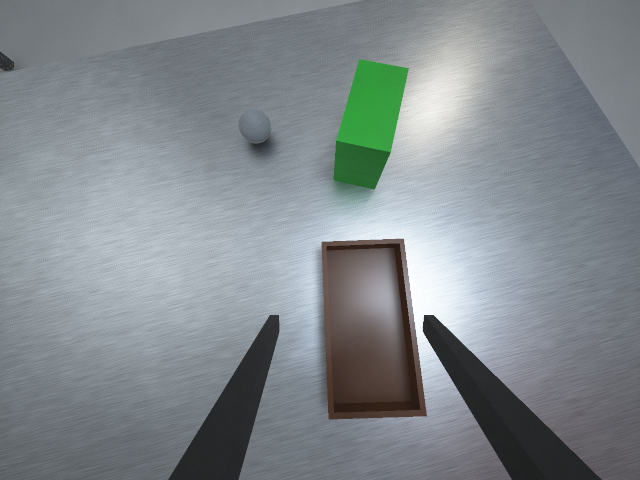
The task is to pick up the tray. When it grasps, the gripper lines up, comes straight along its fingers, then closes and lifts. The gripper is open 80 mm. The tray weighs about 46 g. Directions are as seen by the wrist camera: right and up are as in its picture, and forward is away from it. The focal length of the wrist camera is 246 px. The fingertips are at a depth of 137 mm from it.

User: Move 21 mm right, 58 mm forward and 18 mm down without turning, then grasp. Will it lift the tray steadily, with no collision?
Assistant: Yes
